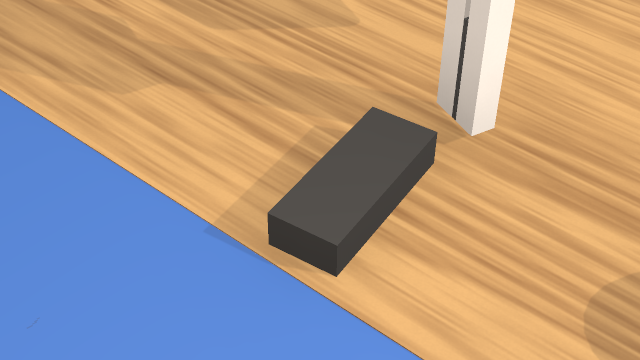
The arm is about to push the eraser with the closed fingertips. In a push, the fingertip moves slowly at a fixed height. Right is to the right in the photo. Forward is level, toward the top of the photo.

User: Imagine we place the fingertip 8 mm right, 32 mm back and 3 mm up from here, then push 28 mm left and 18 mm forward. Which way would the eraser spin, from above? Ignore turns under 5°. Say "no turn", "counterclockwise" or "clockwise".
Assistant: counterclockwise
